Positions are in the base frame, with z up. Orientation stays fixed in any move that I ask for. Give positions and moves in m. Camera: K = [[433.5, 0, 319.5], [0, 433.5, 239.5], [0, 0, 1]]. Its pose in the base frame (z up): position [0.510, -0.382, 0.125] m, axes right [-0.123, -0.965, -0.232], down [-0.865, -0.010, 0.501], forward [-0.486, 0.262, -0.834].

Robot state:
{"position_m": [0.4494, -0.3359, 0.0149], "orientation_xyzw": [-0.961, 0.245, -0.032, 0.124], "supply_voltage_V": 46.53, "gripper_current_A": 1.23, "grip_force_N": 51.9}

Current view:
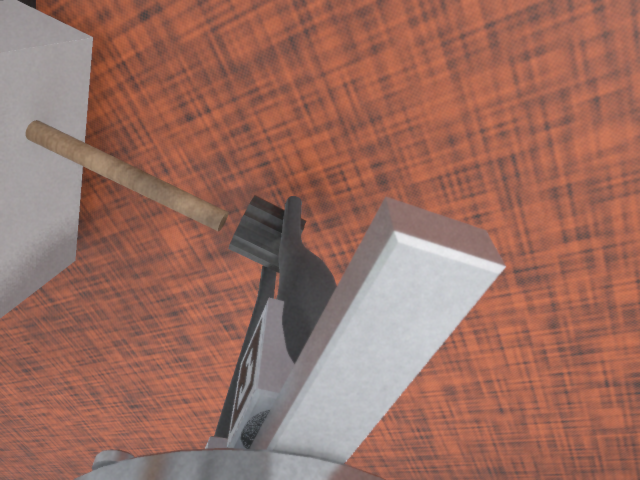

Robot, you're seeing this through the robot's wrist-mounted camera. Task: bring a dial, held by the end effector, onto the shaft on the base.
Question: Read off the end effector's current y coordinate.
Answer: -0.3359
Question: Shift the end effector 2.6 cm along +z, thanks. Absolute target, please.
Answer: [0.4494, -0.3359, 0.0409]
